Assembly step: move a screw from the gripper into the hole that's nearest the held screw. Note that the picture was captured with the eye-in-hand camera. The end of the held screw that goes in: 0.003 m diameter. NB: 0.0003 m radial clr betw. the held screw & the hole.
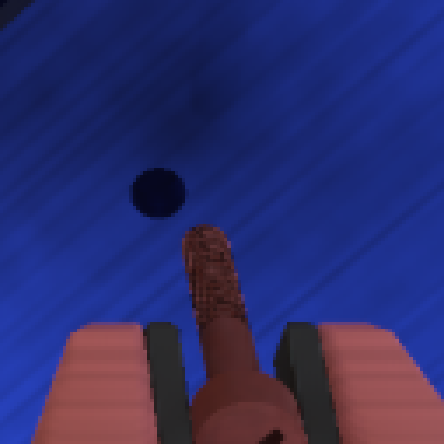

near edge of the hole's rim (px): (152, 168)
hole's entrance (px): (158, 193)
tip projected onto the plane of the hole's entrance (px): (194, 207)
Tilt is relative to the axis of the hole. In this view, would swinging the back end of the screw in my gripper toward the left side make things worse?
Yes
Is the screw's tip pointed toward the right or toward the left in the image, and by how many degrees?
Toward the right, 2°
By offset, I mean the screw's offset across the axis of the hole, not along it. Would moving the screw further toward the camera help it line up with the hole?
Yes
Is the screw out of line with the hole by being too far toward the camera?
No
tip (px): (204, 244)
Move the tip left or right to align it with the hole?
left
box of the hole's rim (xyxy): [130, 168, 186, 218]
